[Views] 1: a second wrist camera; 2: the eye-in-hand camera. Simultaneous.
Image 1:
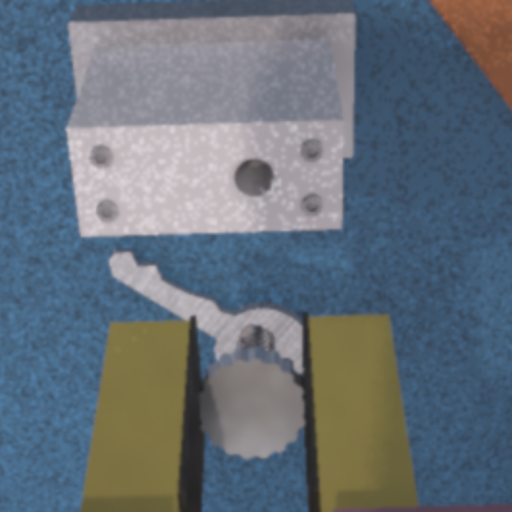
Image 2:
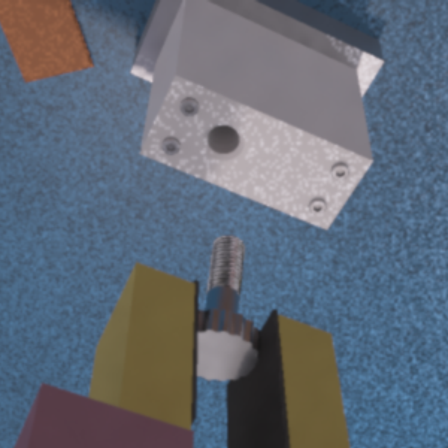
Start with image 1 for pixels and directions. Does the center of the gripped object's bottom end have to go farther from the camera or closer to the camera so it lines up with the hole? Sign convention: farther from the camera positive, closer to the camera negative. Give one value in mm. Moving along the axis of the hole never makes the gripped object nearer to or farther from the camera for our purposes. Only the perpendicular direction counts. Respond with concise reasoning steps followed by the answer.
Image 1: tip at (256, 340), hole at (254, 180)
Image 2: tip at (229, 245), hole at (223, 142)
Let g be the gap along the axis, d the offset away from image 1's camera, and s the offset to the right in image 1
s ≈ 0.4 mm
In image 1 it looks 23.7 mm out along the axis: 0.41 g + 0.91 d = 23.7
In image 2 it looks 18.2 mm out along the axis: 0.51 g - 0.79 d - 0.35 s = 18.2
Solving: g = 44.9 mm, d = 5.8 mm
Final answer: -5.8
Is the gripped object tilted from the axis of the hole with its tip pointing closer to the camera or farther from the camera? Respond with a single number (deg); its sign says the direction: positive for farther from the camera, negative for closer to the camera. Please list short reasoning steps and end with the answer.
Tip at (256, 340)
20 mm back along its center line: (252, 394)
If it were straight, that would be at (256, 419)
The difference has a component of 23.2 px closer to the camera
At about 6.04 px/mm, that's 23.2 / 6.04 = 3.8 mm
Its tail end leans asin(3.8 / 20) = 11° that way, so its tip points farther from the camera
Final answer: 11
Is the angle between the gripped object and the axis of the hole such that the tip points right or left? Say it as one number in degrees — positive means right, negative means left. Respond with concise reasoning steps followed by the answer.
Tip at (256, 340)
20 mm back along its center line: (252, 394)
If it were straight, that would be at (256, 419)
The difference has a component of 3.5 px left
At about 7.4 px/mm, that's 3.5 / 7.4 = 0.5 mm
Its tail end leans asin(0.5 / 20) = 1° that way, so its tip points right
Final answer: 1
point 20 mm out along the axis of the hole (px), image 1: (254, 231)
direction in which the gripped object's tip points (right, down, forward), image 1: [0.03, -0.41, 0.91]
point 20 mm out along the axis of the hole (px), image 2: (220, 192)
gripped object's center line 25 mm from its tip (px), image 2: (216, 356)
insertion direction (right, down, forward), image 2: [0.03, -0.70, 0.72]
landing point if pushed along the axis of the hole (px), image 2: (233, 120)
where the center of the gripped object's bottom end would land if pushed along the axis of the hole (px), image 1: (256, 209)
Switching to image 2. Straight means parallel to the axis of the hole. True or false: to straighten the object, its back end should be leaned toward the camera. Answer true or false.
true
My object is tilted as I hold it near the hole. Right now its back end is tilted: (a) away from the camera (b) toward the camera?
a
